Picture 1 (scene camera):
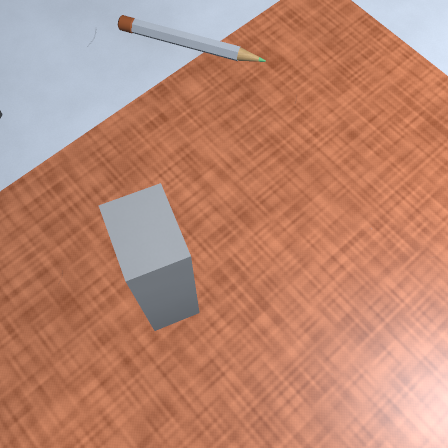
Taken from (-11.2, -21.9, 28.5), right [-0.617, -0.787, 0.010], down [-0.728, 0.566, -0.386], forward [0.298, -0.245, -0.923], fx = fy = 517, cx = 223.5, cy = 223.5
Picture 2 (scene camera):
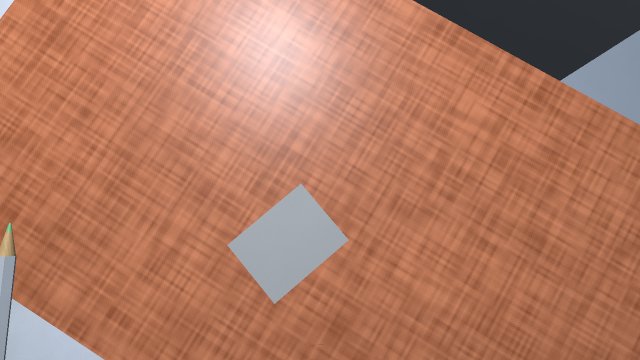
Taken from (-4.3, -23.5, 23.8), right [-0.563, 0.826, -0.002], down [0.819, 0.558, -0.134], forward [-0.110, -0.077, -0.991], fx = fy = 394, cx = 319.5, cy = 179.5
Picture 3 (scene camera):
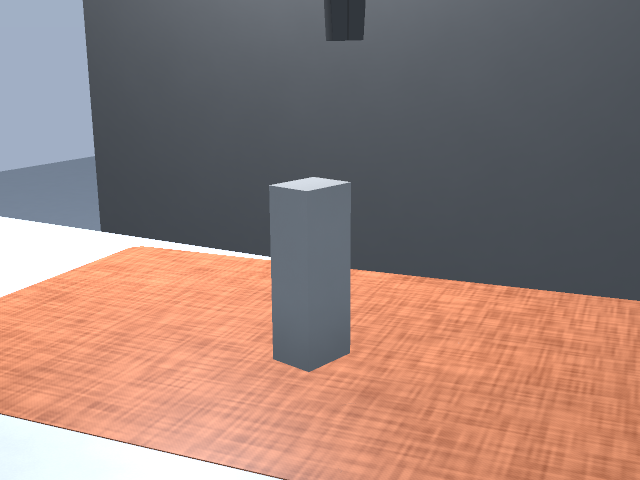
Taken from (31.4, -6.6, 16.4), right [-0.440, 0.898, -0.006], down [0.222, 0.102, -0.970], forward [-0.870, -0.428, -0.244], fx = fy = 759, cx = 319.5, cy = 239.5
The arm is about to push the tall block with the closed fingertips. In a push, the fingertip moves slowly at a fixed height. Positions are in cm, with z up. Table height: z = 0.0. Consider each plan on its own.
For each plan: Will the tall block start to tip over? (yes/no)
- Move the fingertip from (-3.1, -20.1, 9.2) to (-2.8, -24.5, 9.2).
yes
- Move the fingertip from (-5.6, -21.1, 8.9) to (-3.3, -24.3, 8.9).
yes
